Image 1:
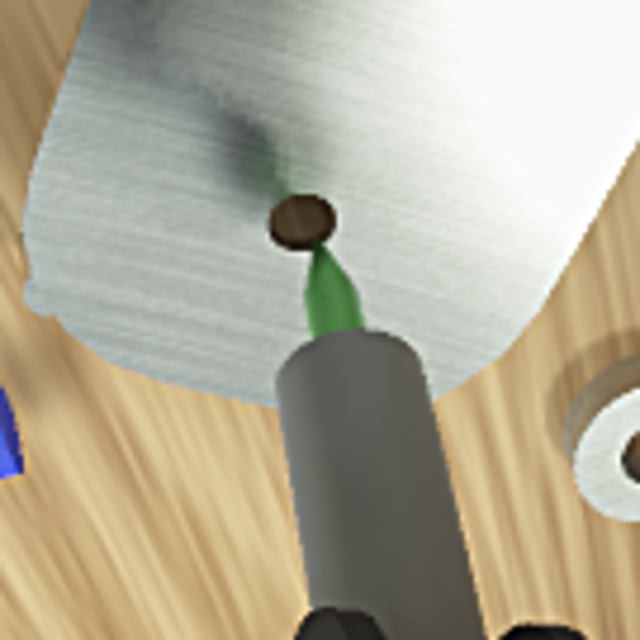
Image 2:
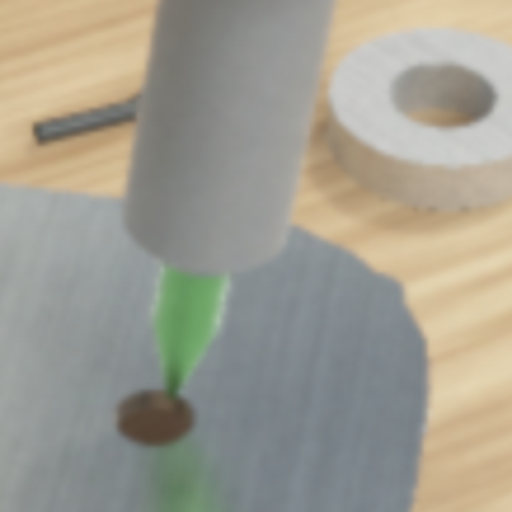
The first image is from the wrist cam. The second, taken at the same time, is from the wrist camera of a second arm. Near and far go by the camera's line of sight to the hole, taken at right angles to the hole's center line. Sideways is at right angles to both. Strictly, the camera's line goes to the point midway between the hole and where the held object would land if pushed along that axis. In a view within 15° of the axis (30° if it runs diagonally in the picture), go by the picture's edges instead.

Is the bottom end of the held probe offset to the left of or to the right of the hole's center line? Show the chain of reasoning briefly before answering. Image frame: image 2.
Tip at (171, 395), hole at (154, 417)
Gap along the axis ≈ 0.7 mm
Pushed straight in, it lands at (171, 403)
Its miss has a component of 16.2 px right
Scale that way ≈ 14.13 px/mm
Offset = 16.2 / 14.13 = 1.1 mm
Answer: right

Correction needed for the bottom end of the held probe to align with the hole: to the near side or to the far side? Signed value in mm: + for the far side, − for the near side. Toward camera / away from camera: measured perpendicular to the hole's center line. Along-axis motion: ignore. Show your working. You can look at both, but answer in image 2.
Image 2: tip at (171, 395), hole at (154, 417)
Image 1: tip at (317, 241), hole at (302, 223)
Let g be the gap along the axis, d the offset away from image 2's camera, and s the offset to the right in image 2
s ≈ 1.1 mm
In image 2 it looks 1.5 mm out along the axis: 0.73 g + 0.68 d = 1.5
In image 1 it looks 0.7 mm across the axis (right is positive): 0.88 d - 0.47 s = 0.7
Solving: g = 0.8 mm, d = 1.4 mm
Answer: -1.4

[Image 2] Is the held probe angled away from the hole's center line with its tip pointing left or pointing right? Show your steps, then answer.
Tip at (171, 395)
30 mm back along its center line: (235, 58)
If it were straight, that would be at (178, 54)
The difference has a component of 56.9 px right
At about 15.18 px/mm, that's 56.9 / 15.18 = 3.7 mm
Its back end leans asin(3.7 / 30) = 7° that way, so its tip points left
Answer: left

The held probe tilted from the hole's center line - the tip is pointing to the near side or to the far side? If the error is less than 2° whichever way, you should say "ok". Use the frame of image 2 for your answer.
ok
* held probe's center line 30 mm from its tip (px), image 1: (378, 522)
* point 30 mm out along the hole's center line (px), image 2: (160, 76)
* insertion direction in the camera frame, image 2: [-0.04, 0.85, 0.52]
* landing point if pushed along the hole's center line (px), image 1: (316, 236)

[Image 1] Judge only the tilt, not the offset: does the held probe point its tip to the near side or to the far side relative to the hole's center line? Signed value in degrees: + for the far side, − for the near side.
-6

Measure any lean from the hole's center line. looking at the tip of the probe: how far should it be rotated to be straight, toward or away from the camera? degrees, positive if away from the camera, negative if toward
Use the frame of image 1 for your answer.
+6°

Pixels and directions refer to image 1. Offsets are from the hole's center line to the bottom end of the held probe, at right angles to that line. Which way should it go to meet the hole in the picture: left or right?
Left

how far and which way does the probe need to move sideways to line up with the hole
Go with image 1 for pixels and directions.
0.7 mm left
